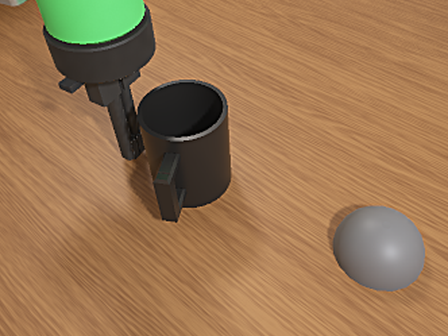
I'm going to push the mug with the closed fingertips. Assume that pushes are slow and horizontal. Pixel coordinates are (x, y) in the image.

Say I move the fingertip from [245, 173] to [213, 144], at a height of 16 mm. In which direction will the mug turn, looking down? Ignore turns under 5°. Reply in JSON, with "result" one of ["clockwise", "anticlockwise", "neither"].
{"result": "anticlockwise"}
